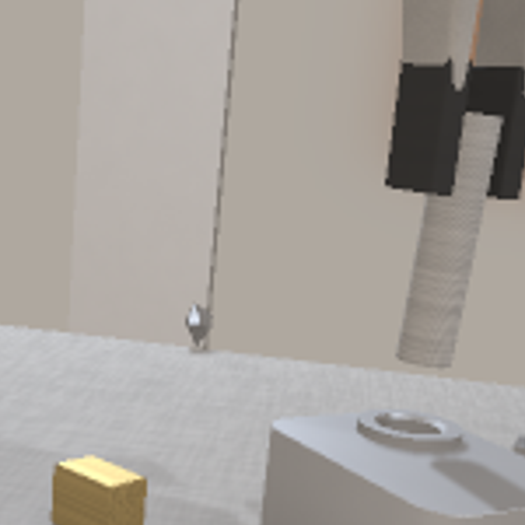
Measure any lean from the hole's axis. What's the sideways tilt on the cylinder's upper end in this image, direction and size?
Right, 3°
